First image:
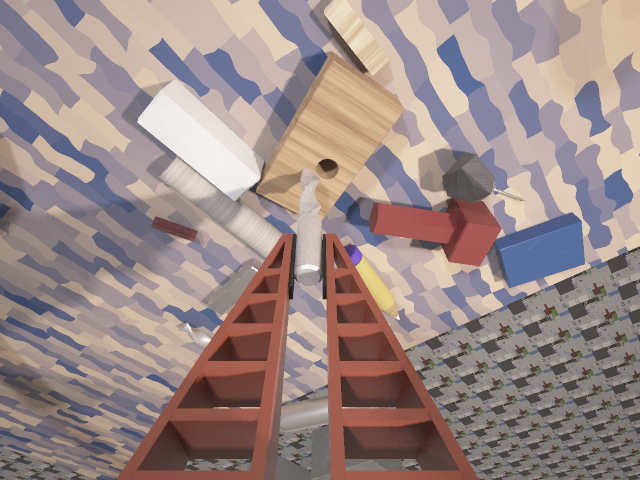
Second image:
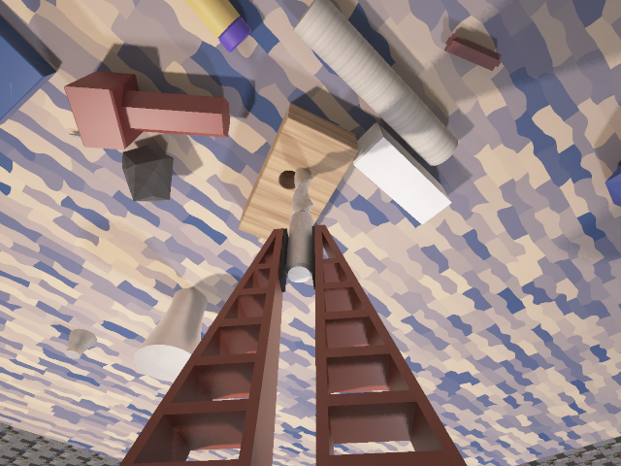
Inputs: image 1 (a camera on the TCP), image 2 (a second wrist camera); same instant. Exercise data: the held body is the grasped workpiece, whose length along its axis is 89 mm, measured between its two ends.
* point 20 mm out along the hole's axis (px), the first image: (328, 186)
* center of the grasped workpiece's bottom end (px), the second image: (304, 174)
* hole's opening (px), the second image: (289, 180)
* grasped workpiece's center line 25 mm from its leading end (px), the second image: (303, 195)
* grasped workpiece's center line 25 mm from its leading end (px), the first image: (310, 196)
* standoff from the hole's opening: 0.2 mm

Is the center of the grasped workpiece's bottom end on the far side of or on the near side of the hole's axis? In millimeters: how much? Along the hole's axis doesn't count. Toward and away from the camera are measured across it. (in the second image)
5.1 mm to the near side

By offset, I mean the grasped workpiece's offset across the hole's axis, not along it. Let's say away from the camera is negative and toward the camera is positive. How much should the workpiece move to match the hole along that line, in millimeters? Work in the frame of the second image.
-5.1 mm
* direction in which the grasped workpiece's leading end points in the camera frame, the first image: [-0.01, -0.60, 0.80]
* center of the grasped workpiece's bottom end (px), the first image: (310, 174)
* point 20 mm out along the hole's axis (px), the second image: (287, 196)
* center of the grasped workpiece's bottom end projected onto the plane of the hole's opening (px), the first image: (310, 174)
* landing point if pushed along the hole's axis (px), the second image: (304, 174)
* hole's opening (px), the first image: (327, 169)

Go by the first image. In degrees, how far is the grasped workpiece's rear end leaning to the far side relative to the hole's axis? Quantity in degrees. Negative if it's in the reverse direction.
0.0
